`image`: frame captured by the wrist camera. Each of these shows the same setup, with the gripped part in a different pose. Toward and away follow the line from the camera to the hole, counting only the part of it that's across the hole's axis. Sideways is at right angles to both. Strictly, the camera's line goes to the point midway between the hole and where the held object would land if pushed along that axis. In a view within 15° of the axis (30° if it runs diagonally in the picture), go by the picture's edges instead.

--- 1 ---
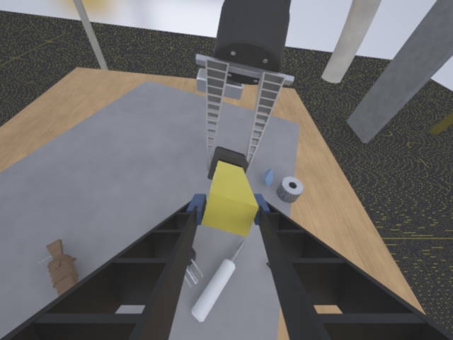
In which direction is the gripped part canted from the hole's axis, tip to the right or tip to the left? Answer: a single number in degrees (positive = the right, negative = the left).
0
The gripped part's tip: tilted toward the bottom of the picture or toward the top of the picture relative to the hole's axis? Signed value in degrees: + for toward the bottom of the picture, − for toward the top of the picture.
0
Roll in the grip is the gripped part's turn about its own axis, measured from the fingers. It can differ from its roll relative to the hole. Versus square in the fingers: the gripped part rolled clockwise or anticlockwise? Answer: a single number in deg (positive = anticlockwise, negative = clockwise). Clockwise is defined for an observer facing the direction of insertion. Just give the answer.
-18
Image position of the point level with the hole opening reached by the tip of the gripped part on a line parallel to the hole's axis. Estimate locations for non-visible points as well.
(227, 170)
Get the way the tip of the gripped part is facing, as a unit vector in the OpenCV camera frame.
[-0.01, -0.24, 0.97]
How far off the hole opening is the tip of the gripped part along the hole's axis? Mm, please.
Can't tell exactly when looking along the axis: about 3 to 22 mm. A look from the side would help.

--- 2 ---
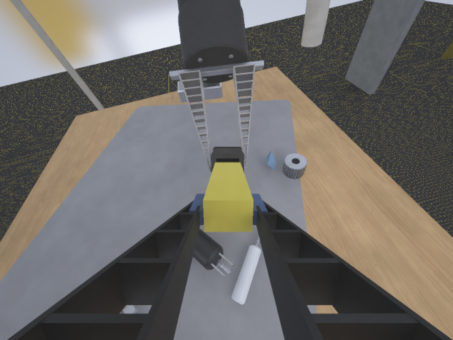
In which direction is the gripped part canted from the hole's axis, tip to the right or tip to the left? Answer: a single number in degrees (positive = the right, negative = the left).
0
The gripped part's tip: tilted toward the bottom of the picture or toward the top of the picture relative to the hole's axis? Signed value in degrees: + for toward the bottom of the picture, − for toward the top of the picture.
0
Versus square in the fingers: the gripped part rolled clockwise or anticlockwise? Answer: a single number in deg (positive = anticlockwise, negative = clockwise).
0
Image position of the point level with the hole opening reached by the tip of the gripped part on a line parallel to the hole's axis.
(227, 166)
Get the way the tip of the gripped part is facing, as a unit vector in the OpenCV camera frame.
[0.00, -0.26, 0.97]
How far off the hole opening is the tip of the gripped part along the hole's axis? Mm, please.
Can't tell exactly when looking along the axis: about 17 to 38 mm. A look from the side would help.

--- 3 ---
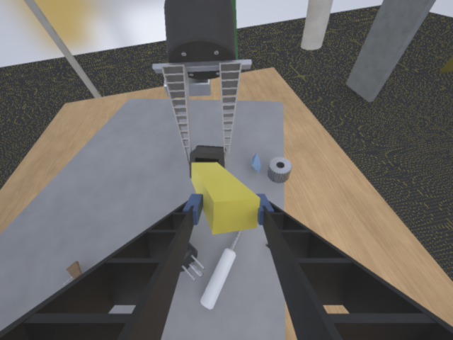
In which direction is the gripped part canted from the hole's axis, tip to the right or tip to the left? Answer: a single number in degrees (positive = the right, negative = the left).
-16
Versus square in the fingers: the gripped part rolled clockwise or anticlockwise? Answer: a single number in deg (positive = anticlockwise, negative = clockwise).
-3
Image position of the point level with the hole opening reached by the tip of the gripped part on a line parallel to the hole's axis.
(206, 166)
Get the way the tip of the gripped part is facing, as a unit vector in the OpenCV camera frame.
[-0.31, -0.26, 0.92]
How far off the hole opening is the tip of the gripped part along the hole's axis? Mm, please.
Can't tell exactly from this far: about 14 to 35 mm. A closer look would settle it.

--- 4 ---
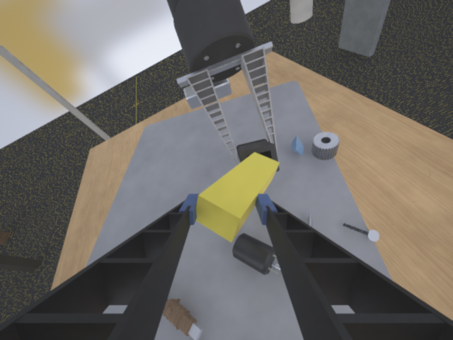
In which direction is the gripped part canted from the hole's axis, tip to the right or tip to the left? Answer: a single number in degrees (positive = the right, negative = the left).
27
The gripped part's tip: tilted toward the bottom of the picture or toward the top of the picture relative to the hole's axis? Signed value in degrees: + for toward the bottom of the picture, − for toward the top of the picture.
-7
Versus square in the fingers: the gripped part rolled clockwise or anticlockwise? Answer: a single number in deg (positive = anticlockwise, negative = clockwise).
-15
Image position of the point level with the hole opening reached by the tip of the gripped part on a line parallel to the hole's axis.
(260, 161)
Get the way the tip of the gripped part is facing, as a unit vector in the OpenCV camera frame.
[0.46, -0.34, 0.82]
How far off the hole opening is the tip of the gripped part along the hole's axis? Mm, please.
Can't tell exactly from this far: about 13 to 33 mm. A closer look would settle it.

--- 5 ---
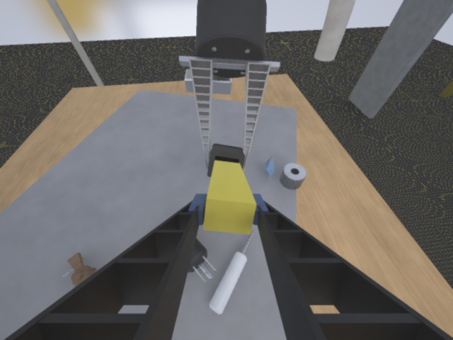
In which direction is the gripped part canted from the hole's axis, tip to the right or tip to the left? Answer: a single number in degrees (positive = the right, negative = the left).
-1
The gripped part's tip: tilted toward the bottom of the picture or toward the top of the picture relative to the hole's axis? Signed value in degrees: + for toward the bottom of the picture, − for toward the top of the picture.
-1
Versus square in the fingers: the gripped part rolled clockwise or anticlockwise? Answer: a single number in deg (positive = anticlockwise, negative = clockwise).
-7
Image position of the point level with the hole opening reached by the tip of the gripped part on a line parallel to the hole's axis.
(226, 167)
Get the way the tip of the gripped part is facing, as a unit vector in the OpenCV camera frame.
[-0.02, -0.27, 0.96]
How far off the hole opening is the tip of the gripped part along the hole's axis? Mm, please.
Can't tell exactly when looking along the axis: about 7 to 26 mm. A look from the side would help.

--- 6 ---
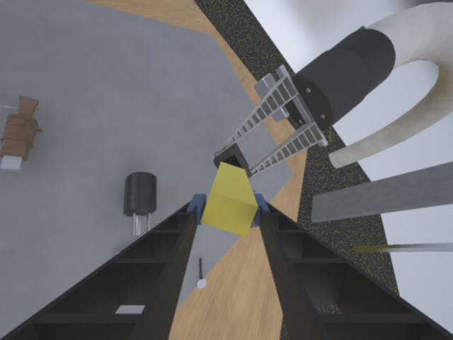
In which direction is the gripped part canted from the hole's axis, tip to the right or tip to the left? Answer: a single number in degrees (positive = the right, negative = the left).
1
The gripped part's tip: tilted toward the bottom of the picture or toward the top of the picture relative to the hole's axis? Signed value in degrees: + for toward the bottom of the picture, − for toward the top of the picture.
2
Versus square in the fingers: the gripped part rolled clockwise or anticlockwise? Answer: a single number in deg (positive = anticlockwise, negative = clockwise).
-18
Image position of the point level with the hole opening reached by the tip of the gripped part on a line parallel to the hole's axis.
(229, 169)
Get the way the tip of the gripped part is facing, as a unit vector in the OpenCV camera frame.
[0.02, -0.22, 0.98]
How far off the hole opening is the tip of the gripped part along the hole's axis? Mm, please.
Can't tell exactly when looking along the axis: about 11 to 31 mm. A look from the side would help.

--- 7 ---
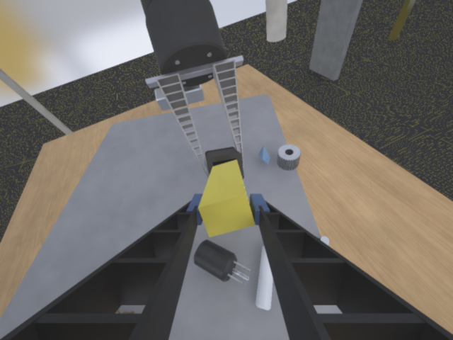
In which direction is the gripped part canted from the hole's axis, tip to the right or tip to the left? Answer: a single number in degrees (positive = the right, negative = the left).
7
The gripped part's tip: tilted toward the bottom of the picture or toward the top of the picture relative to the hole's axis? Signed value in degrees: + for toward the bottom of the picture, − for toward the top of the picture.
-1
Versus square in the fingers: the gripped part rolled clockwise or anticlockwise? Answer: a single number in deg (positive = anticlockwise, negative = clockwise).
17
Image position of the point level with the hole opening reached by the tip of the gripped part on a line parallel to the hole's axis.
(225, 168)
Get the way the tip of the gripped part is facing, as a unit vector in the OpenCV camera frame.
[0.00, -0.26, 0.97]
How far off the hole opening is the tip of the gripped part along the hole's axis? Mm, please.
Can't tell exactly when looking along the axis: about 7 to 27 mm. A look from the side would help.

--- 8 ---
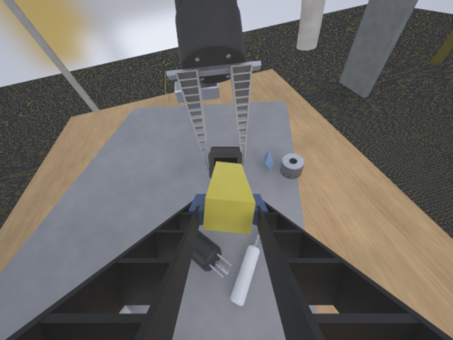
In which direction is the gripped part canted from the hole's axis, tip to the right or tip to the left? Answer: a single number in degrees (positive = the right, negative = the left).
1
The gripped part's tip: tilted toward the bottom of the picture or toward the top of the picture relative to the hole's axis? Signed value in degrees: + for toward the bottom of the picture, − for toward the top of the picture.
-1
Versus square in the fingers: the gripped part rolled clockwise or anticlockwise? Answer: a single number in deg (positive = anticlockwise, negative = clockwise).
-6
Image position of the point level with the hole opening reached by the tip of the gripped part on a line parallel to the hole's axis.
(227, 166)
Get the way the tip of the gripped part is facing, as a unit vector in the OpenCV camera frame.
[0.00, -0.26, 0.97]
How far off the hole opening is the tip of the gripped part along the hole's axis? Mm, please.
Can't tell exactly when looking along the axis: about 16 to 36 mm. A look from the side would help.
